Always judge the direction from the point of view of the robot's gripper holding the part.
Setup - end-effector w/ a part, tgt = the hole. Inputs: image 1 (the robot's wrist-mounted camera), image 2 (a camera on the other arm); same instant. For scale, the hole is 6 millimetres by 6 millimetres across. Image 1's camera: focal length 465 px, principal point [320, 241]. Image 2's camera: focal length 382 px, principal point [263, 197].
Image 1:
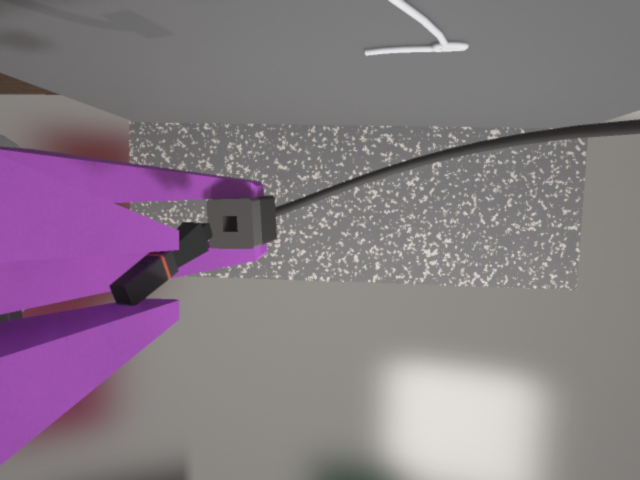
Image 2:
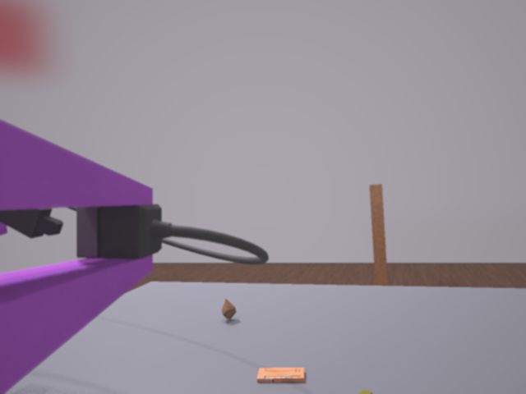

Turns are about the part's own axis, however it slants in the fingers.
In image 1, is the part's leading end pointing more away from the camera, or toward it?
away
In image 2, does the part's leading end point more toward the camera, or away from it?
toward
